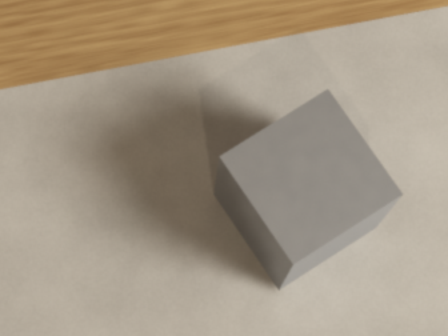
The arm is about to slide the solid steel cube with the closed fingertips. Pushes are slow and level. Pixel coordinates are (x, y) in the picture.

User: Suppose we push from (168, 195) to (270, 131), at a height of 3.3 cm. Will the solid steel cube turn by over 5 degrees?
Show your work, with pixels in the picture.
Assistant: In the picture, it goes mostly right.
The center of mass is at (302, 194). Projected to the push's height, it's at (307, 181).
The push's line passes above the center of mass.
Pushing right, above the center of mass, turns it clockwise.
Answer: Yes
